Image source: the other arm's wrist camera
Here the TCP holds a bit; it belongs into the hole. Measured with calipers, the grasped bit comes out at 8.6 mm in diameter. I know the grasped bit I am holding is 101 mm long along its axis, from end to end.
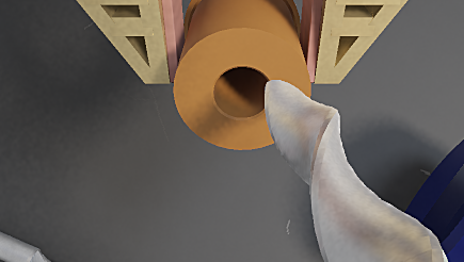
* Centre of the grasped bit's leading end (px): (289,99)
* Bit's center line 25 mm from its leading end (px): (357,216)
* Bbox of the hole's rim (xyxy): [213, 68, 271, 118]
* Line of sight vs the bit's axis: 29 degrees
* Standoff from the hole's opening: 8.5 mm
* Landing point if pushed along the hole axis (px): (284,73)
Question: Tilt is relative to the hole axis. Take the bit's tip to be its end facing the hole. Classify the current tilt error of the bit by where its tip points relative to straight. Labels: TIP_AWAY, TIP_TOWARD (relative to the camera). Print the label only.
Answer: TIP_AWAY
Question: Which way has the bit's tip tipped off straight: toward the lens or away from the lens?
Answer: Away from the lens, by 3°.
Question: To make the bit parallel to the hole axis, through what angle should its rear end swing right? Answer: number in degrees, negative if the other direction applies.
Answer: -9
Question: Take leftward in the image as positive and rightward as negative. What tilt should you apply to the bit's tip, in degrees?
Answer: -9°
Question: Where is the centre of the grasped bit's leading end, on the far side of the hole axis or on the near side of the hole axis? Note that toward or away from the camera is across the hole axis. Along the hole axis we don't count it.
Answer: Near side
